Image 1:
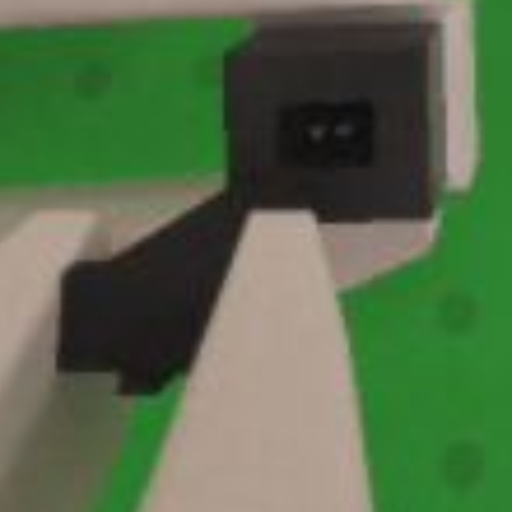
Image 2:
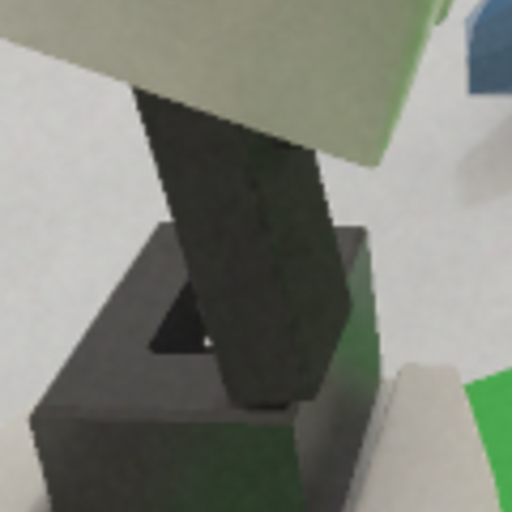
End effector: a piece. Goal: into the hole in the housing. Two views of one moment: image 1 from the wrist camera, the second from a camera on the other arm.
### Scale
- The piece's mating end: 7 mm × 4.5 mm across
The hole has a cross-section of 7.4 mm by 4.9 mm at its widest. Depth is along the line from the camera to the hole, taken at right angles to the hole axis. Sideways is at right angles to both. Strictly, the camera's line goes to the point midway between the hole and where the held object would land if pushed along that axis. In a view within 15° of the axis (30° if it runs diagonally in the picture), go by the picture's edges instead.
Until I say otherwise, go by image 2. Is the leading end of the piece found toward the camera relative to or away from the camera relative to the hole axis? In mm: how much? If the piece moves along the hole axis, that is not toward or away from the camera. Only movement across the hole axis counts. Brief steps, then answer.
Image 2: tip at (294, 354), hole at (215, 305)
Image 1: tip at (273, 216), hole at (326, 135)
Let g be the gap along the axis, d the offset away from image 2's camera, and s the offset to the right in image 2
s ≈ 3.5 mm
In image 2 it looks -3.4 mm out along the axis: 0.79 g + 0.61 d - 0.02 s = -3.4
In image 1 it looks 6.6 mm out along the axis: 0.29 g - 0.88 d + 0.38 s = 6.6
Solving: g = 0.3 mm, d = -5.9 mm
Answer: toward, 5.9 mm
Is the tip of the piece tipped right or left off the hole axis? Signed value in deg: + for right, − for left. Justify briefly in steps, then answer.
Tip at (294, 354)
10 mm back along its center line: (249, 190)
If it were straight, that would be at (271, 189)
The difference has a component of 21.7 px left
At about 22.25 px/mm, that's 21.7 / 22.25 = 1.0 mm
Its tail end leans asin(1.0 / 10) = 6° that way, so its tip points right
Answer: 6
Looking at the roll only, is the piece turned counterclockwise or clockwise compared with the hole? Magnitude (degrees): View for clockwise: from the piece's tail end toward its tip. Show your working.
Across its tip, its midline runs from (252, 356) to (337, 353)
Matched to the hole, that would run from (251, 357) to (337, 352)
So it's rolled about 2° clockwise
Answer: clockwise, 2°
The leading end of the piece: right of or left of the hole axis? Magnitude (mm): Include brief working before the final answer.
Tip at (294, 354), hole at (215, 305)
Gap along the axis ≈ 0.4 mm
Pushed straight in, it lands at (295, 360)
Its miss has a component of 70.4 px right
Scale that way ≈ 20.21 px/mm
Offset = 70.4 / 20.21 = 3.5 mm
Answer: right, 3.5 mm
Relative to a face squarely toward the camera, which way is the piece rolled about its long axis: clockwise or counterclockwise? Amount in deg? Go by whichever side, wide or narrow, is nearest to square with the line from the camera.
clockwise, 28°
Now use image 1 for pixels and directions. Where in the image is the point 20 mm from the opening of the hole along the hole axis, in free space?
(257, 217)
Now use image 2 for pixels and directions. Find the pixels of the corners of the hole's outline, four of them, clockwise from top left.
(197, 261), (280, 263), (237, 355), (143, 353)
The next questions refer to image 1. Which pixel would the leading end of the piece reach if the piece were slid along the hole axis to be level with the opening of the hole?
(274, 214)
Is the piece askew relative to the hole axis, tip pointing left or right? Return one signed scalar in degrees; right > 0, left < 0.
1
